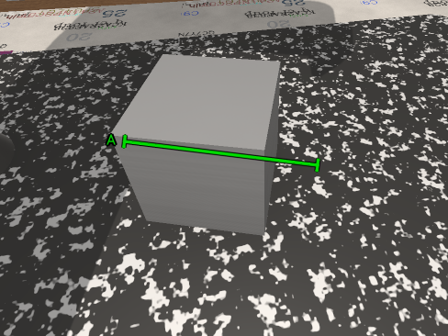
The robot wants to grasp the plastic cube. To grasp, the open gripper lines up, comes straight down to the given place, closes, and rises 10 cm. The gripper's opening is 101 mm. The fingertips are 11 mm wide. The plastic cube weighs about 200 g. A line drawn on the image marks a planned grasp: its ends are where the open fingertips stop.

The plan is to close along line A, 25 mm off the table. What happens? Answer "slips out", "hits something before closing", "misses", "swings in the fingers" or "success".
success
